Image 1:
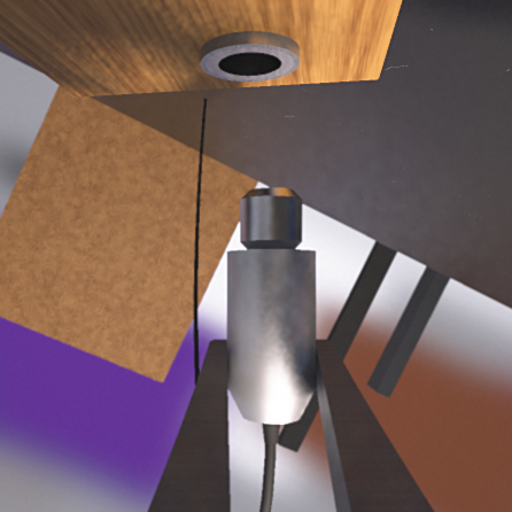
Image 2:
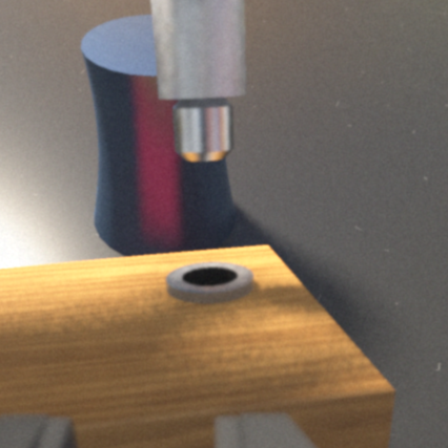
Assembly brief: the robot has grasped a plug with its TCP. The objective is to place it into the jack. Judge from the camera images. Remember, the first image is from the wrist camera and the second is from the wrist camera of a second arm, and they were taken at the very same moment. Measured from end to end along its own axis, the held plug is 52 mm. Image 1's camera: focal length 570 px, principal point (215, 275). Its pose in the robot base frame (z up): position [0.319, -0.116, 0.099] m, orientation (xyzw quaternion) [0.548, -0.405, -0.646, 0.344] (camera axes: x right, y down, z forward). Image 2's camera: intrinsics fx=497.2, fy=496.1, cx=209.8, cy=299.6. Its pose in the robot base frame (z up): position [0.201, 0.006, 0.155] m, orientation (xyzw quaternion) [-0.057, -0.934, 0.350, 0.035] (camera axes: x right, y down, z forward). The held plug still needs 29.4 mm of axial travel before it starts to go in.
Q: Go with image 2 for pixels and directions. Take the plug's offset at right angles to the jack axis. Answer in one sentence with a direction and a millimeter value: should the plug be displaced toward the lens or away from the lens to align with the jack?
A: It should be displaced 4.9 mm toward the lens.

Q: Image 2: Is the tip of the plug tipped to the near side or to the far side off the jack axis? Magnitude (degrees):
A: 0°

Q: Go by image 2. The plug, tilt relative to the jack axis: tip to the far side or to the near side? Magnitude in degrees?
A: 0°
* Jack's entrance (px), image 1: (249, 64)
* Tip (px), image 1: (270, 190)
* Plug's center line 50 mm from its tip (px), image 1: (271, 407)
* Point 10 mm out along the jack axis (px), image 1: (249, 107)
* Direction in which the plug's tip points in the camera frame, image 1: [0.00, -1.00, 0.01]
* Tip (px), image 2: (204, 158)
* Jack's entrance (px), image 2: (209, 276)
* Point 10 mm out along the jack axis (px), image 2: (208, 239)
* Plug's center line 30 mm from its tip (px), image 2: (198, 19)
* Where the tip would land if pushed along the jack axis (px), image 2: (209, 269)
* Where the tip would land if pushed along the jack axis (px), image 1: (271, 64)
